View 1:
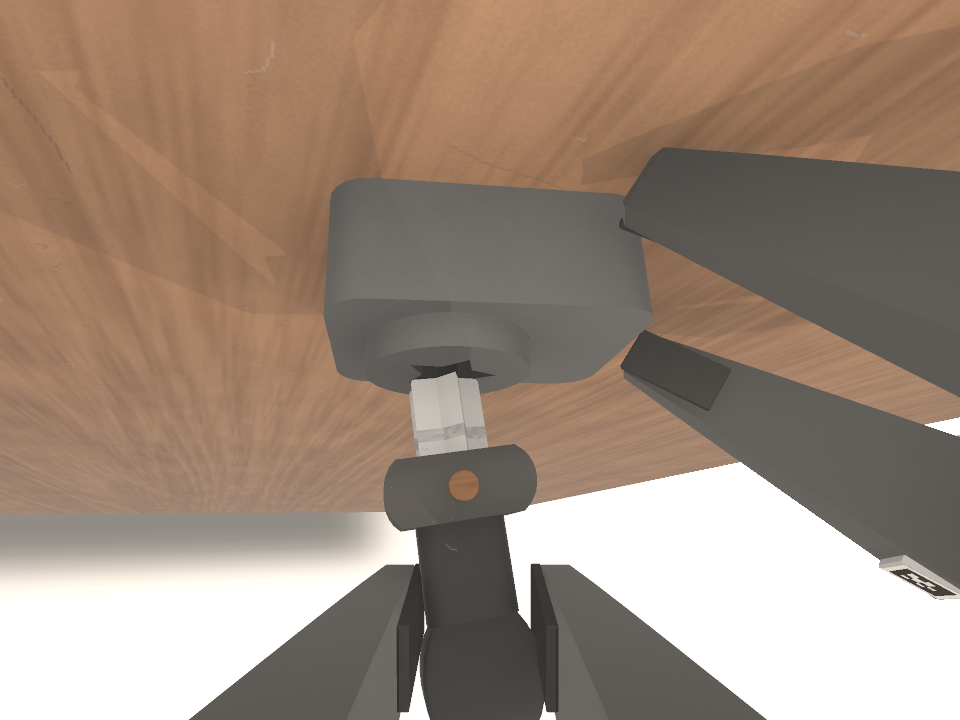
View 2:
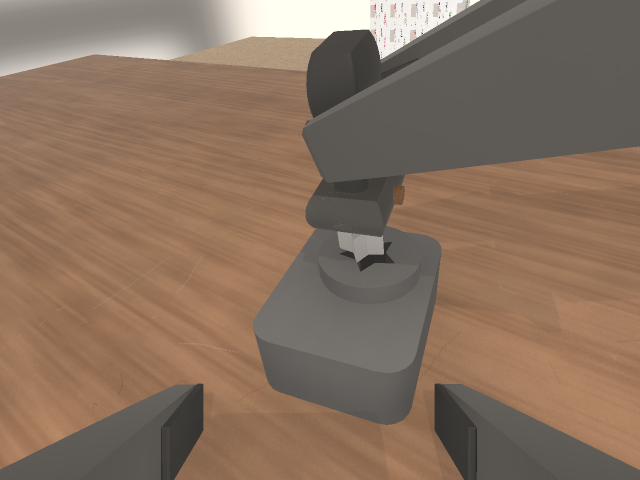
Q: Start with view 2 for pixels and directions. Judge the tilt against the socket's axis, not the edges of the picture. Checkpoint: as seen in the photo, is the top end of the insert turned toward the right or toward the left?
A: left
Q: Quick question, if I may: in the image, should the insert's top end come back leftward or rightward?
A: It should come back 3° rightward.
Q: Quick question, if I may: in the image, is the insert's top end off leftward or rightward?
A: It is off 3° leftward.
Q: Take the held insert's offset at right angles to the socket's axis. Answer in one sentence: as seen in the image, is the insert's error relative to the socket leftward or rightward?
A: Its error is leftward.
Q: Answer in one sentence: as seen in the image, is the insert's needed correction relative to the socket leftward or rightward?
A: Its needed correction is rightward.
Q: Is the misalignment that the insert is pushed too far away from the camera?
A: Yes
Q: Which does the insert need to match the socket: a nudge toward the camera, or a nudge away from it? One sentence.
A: It needs a nudge toward the camera.
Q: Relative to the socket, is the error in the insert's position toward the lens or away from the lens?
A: Away from the lens
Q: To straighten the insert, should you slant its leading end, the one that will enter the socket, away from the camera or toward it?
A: toward
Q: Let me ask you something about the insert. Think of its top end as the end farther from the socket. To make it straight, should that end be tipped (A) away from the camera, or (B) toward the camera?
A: A
